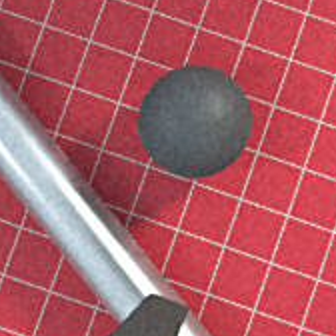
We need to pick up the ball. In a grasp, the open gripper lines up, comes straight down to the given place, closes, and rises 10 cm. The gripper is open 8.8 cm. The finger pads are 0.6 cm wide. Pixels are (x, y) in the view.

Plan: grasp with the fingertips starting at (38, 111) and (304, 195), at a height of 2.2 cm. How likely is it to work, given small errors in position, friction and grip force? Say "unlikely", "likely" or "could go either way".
unlikely
